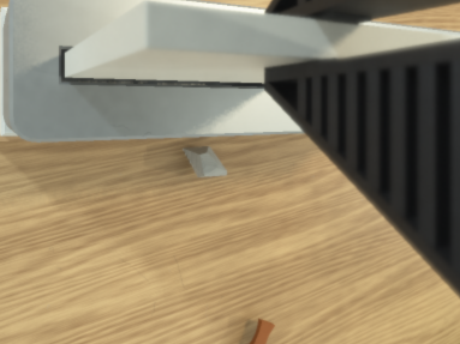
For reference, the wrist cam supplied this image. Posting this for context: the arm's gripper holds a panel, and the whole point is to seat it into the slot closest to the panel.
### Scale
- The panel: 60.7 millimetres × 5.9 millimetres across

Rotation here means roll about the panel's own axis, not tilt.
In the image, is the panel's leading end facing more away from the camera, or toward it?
away
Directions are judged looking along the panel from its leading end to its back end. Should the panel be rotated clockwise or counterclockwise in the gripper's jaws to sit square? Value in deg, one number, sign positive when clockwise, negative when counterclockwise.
0
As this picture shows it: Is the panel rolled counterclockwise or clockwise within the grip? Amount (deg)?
0°
